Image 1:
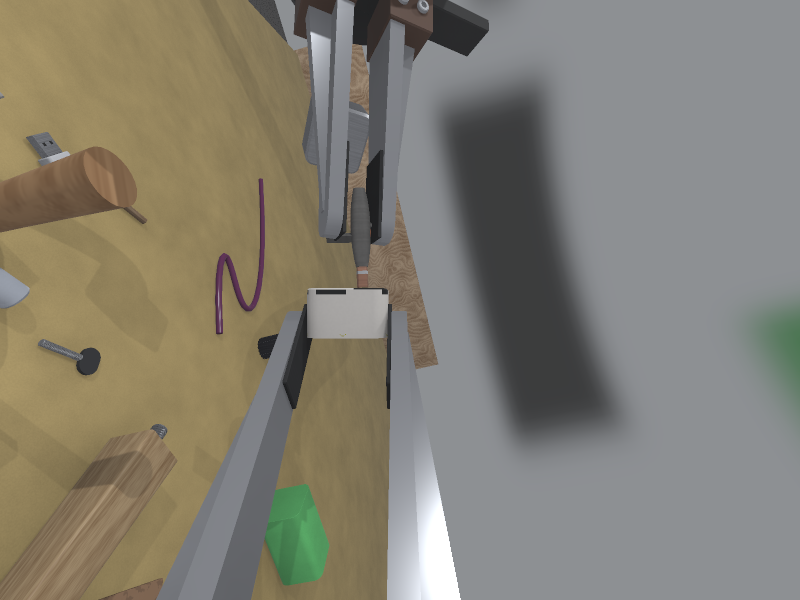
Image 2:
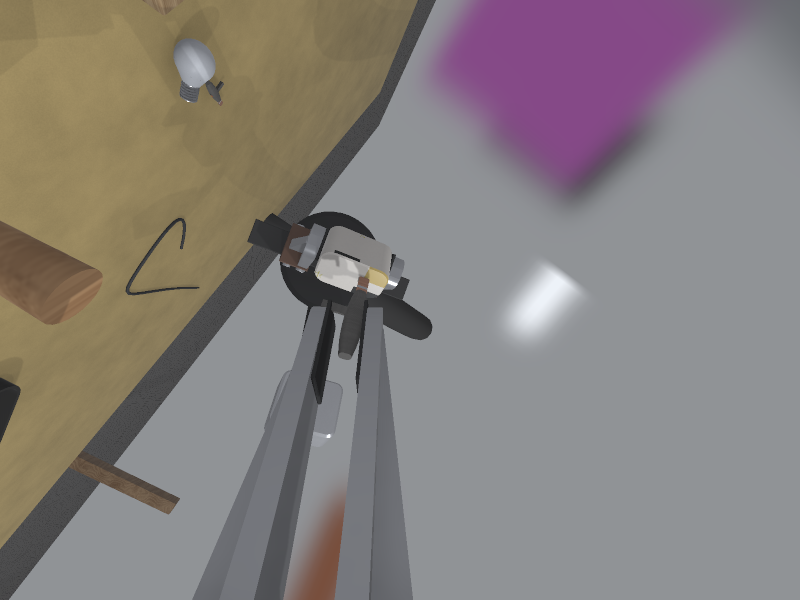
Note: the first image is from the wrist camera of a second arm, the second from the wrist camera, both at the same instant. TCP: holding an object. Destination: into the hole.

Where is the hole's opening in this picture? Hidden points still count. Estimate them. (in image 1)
x=362, y=289
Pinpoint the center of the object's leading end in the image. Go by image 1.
x=362, y=287
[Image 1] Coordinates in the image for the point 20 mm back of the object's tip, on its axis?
x=360, y=229
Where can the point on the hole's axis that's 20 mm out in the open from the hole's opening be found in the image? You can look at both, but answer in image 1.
x=362, y=230
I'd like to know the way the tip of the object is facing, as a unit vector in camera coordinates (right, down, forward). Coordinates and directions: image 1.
[0.04, 1.00, -0.02]
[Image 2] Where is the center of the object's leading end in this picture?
x=363, y=279
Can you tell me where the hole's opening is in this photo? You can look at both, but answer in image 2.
x=362, y=281
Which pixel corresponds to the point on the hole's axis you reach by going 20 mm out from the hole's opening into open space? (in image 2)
x=354, y=322
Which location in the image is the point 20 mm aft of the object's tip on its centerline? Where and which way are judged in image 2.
x=353, y=320
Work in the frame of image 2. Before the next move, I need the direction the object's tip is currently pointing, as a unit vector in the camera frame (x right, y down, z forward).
[0.11, -0.72, 0.69]
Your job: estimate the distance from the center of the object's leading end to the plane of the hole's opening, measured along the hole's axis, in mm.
1
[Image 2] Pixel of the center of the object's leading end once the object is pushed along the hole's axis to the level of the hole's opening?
x=364, y=278
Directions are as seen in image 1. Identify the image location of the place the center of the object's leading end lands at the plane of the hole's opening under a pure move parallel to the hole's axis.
x=362, y=289
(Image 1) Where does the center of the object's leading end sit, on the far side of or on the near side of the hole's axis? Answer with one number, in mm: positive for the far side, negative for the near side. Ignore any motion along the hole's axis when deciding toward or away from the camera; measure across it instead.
1
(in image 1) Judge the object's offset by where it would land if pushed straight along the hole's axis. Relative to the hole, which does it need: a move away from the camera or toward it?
toward
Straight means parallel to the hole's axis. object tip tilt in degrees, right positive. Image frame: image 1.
2
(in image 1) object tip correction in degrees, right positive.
-2
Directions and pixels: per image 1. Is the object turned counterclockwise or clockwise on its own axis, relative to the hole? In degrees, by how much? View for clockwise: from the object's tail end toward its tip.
Hard to tell from this view: probably between 5 degrees clockwise and 27 degrees counterclockwise. A closer look or another angle would help.
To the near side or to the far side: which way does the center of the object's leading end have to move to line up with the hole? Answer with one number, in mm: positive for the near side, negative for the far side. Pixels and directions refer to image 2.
-1
